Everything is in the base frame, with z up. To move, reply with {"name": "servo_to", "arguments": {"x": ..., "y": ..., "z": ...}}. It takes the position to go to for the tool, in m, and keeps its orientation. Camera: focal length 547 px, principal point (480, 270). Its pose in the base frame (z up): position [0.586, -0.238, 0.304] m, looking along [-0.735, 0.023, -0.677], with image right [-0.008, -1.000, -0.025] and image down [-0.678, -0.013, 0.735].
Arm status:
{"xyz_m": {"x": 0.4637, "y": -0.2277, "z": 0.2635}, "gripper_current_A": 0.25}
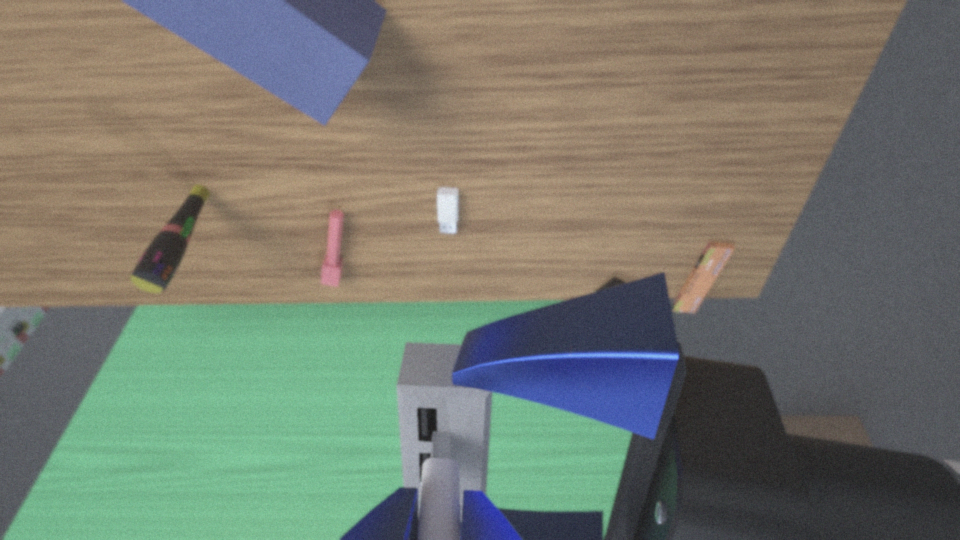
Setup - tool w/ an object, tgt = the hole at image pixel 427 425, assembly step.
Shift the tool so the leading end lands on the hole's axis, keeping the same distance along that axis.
{"name": "servo_to", "arguments": {"x": 0.4711, "y": -0.2247, "z": 0.2615}}
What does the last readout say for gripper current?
0.25 A
